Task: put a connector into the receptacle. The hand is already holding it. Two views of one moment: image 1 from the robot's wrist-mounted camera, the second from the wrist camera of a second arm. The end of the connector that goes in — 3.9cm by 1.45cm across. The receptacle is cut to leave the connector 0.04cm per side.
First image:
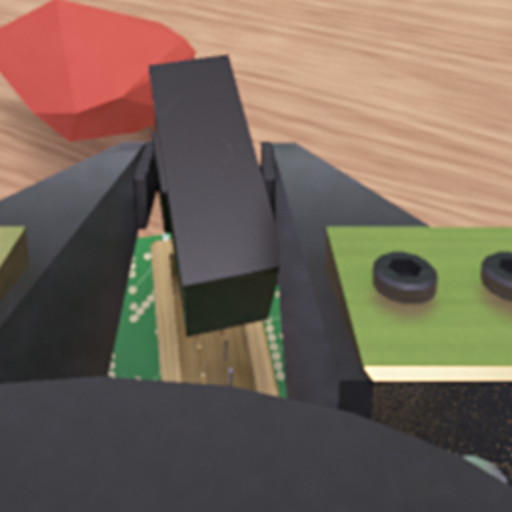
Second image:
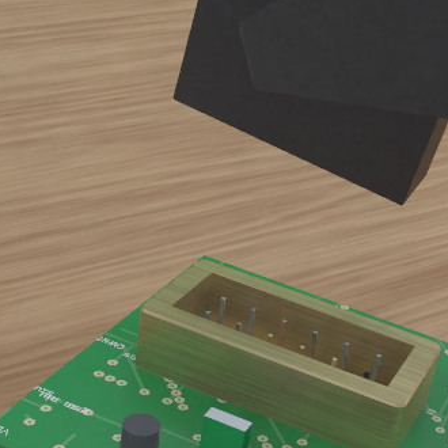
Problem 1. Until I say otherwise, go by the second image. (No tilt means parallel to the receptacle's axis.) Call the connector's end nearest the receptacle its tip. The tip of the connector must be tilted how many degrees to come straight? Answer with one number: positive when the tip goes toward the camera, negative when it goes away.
+2.1°
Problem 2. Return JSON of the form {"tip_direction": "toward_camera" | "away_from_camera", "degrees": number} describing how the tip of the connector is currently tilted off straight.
{"tip_direction": "away_from_camera", "degrees": 2.1}
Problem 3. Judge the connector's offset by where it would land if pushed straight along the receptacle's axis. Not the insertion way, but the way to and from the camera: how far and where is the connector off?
1.8 mm too far from the camera
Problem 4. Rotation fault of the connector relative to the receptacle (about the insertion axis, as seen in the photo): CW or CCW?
CCW
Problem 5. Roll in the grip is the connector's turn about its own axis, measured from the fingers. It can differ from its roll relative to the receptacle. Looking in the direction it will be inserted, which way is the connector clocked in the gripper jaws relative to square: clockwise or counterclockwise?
Counterclockwise
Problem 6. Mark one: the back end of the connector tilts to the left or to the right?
right
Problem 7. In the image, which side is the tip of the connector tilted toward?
Left
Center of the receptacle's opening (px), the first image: (210, 327)
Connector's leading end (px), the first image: (207, 225)
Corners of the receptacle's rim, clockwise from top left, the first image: (168, 253), (229, 244), (262, 419), (186, 433)
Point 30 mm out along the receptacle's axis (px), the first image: (209, 255)
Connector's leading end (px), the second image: (302, 139)
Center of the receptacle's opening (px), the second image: (294, 326)
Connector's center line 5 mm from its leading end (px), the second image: (312, 110)
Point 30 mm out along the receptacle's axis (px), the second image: (326, 164)
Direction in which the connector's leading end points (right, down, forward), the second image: [-0.32, 0.78, 0.55]
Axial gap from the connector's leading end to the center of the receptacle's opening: 32.7 mm
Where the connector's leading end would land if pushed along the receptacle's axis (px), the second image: (270, 316)
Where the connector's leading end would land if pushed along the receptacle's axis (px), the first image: (209, 307)
